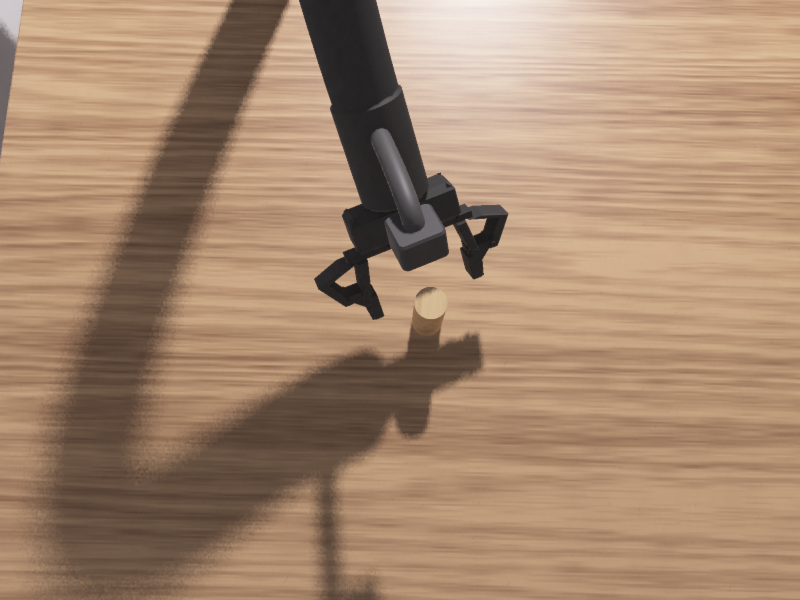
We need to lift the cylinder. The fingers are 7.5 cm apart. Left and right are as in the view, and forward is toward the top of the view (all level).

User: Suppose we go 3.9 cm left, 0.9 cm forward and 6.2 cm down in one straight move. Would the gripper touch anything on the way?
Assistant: Yes
